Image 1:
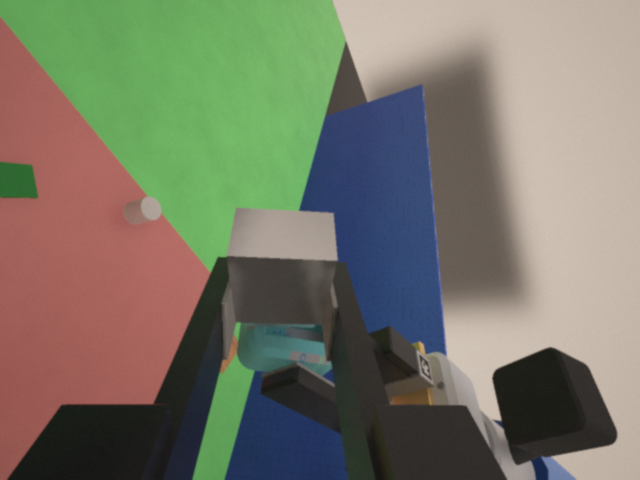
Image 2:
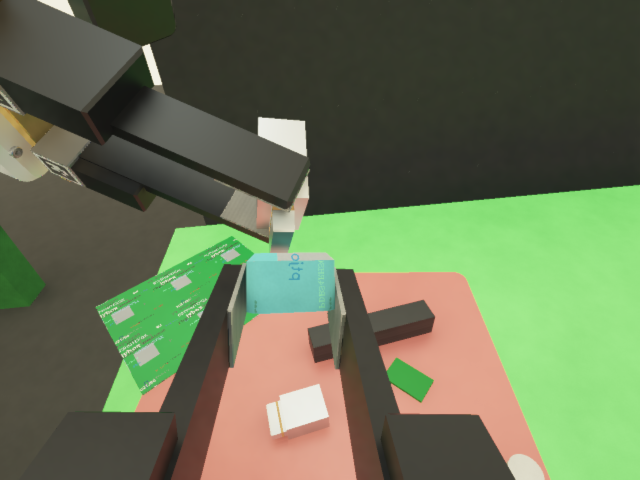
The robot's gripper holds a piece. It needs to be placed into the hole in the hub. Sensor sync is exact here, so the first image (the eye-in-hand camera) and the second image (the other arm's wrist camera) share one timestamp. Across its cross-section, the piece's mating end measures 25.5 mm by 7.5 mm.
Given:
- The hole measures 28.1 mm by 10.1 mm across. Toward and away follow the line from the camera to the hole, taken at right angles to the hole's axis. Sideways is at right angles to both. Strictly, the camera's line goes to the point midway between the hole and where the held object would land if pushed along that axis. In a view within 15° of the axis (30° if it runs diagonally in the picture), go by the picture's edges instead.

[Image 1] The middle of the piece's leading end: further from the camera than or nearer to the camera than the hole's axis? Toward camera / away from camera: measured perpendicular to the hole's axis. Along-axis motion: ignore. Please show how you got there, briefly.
Image 1: leading end at (279, 318), hole at (302, 325)
Image 2: leading end at (280, 244), hole at (285, 254)
Let g be the gap along the axis, d the offset away from image 1's camera, and s the offset to the right in image 1
s ≈ -8.5 mm
In image 1 it looks -3.2 mm out along the axis: 0.56 g + 0.83 d + 0.05 s = -3.2
In image 2 it looks 3.8 mm out along the axis: 1.0 g + 0.02 d + 0.03 s = 3.8
Solving: g = 4.2 mm, d = -6.2 mm
=> nearer
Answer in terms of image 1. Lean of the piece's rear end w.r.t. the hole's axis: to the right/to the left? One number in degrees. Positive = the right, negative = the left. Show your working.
Leading end at (279, 318)
30 mm back along its center line: (282, 269)
If it were straight, that would be at (310, 274)
The difference has a component of 25.0 px to the left
At about 3.21 px/mm, that's 25.0 / 3.21 = 7.8 mm
Its rear end leans asin(7.8 / 30) = 15° that way, so its leading end points to the right
=> -15
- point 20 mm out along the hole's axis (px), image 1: (322, 301)
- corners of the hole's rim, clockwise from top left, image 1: (268, 307), (333, 320), (335, 343), (266, 332)
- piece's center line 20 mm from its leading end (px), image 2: (280, 197)
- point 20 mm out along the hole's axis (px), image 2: (285, 197)
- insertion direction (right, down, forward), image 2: [0.02, 1.00, -0.09]
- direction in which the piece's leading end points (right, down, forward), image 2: [0.06, 0.93, -0.38]
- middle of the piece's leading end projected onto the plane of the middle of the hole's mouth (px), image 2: (280, 255)
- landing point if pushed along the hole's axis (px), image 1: (276, 322)
